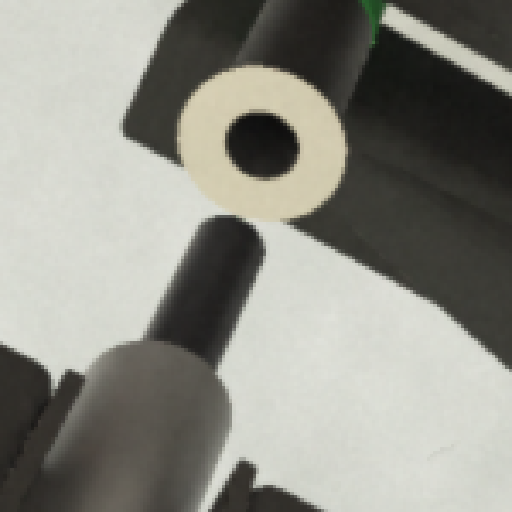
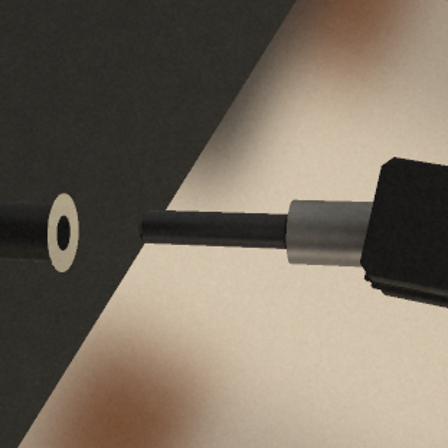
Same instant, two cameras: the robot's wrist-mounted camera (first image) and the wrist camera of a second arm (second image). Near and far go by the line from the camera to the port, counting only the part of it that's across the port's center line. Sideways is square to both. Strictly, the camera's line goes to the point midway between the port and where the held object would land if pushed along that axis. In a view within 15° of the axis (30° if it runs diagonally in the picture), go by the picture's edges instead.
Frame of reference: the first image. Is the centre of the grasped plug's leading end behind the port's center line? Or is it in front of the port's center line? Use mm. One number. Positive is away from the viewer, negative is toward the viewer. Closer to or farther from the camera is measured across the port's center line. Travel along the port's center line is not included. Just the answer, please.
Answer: 1.1
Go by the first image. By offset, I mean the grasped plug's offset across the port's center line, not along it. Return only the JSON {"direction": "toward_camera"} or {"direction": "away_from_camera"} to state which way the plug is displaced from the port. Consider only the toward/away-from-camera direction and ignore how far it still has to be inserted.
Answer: {"direction": "away_from_camera"}
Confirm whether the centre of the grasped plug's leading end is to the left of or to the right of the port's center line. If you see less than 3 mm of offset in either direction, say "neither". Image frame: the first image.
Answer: neither
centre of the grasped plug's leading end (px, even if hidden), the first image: (230, 243)
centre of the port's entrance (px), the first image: (262, 145)
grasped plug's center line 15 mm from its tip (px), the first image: (169, 377)
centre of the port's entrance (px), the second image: (63, 232)
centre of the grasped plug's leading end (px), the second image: (142, 226)
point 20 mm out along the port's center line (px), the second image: (221, 239)
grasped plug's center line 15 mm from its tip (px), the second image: (266, 230)
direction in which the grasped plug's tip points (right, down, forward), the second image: [-0.95, -0.05, 0.29]
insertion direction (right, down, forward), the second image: [-0.95, -0.05, 0.29]
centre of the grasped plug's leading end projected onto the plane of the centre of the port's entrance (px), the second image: (61, 223)
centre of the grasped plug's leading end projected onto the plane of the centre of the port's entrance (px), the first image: (266, 165)
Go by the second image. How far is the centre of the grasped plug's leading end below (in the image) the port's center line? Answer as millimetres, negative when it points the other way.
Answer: -1.1
